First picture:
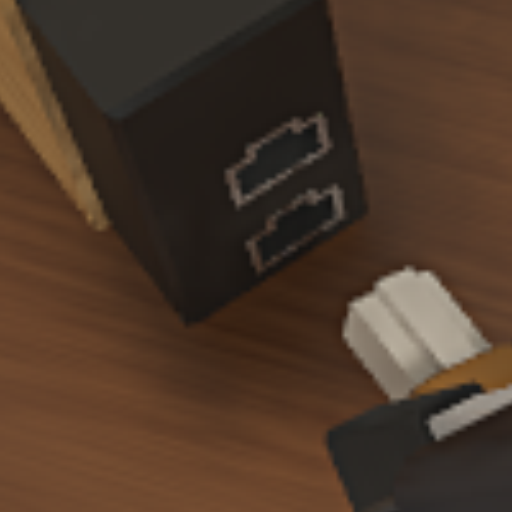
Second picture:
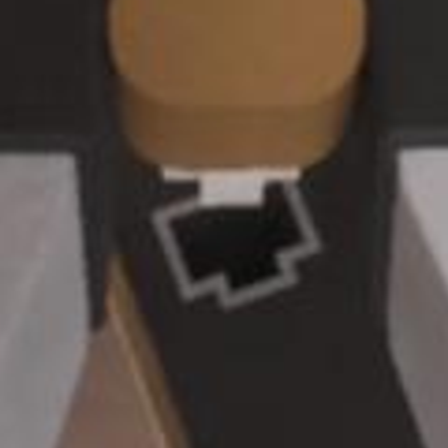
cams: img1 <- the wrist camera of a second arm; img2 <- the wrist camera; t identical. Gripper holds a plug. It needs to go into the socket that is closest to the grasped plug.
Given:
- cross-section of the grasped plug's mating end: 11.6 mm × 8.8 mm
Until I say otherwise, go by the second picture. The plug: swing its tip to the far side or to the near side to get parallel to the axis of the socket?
Near side
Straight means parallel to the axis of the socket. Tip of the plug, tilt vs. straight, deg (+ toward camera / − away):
-2°
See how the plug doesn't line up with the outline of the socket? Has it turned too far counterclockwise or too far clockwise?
clockwise
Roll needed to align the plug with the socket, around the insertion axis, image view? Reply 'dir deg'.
ccw 20
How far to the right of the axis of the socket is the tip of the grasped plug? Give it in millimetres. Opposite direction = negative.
-0.4
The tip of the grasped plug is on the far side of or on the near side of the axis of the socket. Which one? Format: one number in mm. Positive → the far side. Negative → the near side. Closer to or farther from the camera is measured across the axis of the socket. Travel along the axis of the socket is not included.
1.7
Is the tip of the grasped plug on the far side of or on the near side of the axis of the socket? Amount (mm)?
Far side, 1.7 mm
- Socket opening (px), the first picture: [278, 159]
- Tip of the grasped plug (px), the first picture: [384, 301]
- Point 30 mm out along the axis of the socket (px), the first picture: [415, 333]
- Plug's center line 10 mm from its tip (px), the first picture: [430, 359]
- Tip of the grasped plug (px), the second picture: [230, 143]
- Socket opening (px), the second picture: [236, 231]
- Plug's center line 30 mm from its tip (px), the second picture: [236, 34]
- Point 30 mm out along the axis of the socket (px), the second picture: [235, 139]
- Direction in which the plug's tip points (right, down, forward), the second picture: [-0.01, 0.30, 0.95]
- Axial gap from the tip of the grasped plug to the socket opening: 23.5 mm
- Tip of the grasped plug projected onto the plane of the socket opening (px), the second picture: [231, 214]
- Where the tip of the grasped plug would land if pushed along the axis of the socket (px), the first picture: [279, 167]
